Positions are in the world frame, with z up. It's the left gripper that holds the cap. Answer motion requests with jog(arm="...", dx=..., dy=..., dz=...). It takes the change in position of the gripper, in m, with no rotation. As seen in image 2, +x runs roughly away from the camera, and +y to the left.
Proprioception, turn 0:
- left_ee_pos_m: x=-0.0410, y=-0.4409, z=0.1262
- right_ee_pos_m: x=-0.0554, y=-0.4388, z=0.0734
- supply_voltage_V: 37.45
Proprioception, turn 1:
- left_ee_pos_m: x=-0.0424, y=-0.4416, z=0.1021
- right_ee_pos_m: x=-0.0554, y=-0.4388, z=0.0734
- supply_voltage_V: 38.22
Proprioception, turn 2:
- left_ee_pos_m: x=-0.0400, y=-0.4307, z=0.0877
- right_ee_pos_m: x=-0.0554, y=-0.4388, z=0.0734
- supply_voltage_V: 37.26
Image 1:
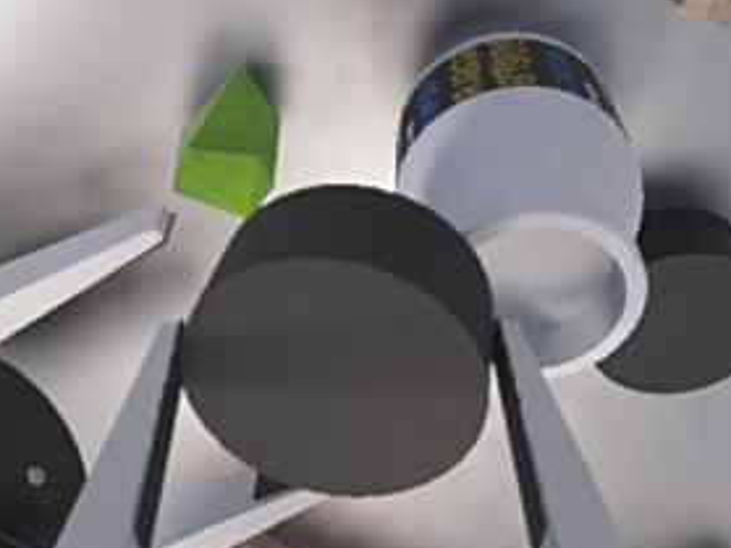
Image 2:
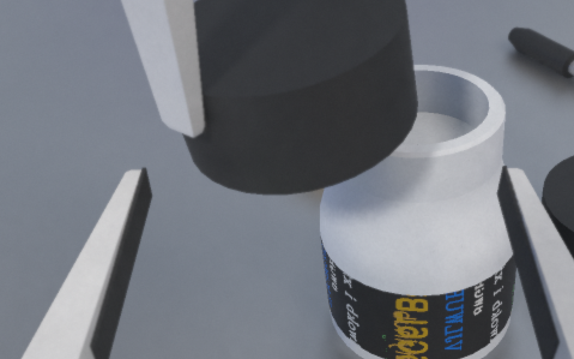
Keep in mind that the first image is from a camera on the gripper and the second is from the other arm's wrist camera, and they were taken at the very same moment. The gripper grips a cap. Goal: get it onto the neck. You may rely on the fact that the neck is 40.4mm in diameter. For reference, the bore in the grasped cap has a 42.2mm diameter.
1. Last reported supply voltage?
37.26 V
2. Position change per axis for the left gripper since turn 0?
x=0.0010, y=0.0102, z=-0.0385
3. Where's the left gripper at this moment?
x=-0.0400, y=-0.4307, z=0.0877
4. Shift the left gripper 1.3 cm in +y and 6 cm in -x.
jog(arm="left", dx=-0.0600, dy=0.0130, dz=0.0000)
